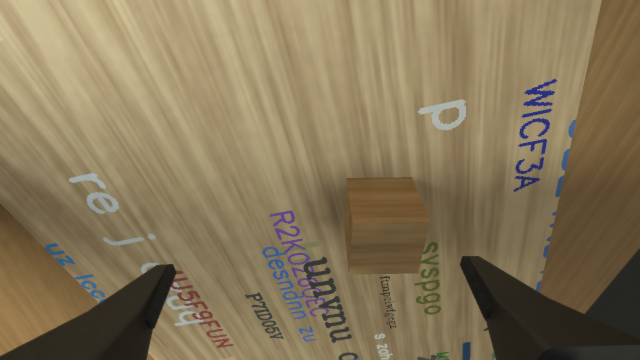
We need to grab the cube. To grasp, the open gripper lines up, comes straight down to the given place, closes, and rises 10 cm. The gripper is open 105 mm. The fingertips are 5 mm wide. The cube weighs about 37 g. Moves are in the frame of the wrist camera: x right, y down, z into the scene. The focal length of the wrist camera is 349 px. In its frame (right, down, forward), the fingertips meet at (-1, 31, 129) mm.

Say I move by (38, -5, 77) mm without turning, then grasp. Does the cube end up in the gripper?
Yes

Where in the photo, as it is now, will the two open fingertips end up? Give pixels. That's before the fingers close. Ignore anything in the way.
(295, 225) and (472, 221)

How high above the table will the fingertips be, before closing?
18 mm

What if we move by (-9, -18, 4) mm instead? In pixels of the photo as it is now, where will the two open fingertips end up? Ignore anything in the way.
(156, 216) and (432, 209)

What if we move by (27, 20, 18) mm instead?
(258, 303) and (507, 296)
